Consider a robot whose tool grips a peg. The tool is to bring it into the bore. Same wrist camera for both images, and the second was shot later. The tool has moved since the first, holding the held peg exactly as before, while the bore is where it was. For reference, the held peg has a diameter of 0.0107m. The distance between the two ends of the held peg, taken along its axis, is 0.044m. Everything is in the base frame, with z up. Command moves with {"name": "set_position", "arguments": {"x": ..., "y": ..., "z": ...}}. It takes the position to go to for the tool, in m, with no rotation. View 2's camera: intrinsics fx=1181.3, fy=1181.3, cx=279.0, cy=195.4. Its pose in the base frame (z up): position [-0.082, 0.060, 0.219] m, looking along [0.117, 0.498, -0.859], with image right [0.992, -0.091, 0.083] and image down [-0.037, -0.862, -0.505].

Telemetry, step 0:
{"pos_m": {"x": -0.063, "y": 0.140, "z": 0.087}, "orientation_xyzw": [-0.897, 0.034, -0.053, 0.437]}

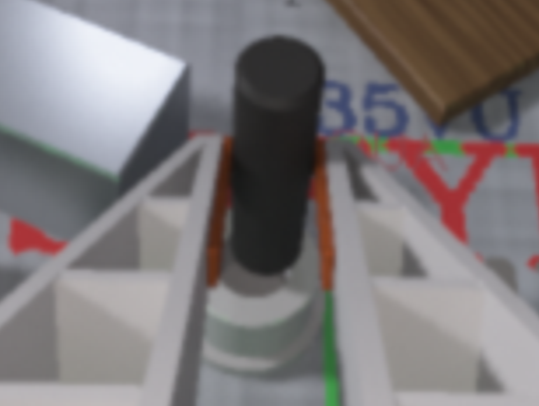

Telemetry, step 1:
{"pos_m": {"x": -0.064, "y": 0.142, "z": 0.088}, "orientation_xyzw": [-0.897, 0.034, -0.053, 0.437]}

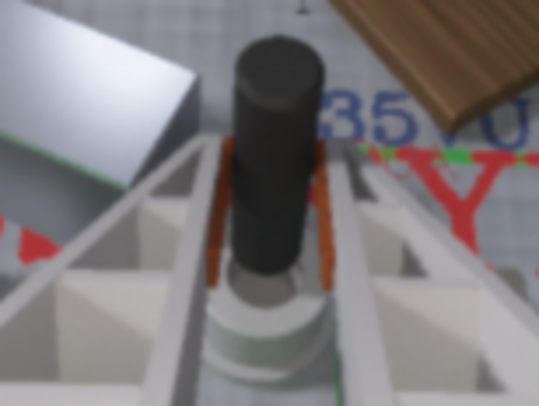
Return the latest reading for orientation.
[-0.897, 0.034, -0.053, 0.437]
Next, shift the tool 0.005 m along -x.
{"name": "set_position", "arguments": {"x": -0.069, "y": 0.142, "z": 0.088}}
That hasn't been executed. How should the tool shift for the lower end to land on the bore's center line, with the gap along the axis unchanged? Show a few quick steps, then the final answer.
Now at {"x": -0.064, "y": 0.142, "z": 0.088}
Move by {"x": 0.000, "y": -0.003, "z": 0.000}
x: -0.064 + 0.000 = -0.064
y: 0.142 - 0.003 = 0.139
z: 0.088 + 0.000 = 0.088
So: {"name": "set_position", "arguments": {"x": -0.064, "y": 0.139, "z": 0.088}}
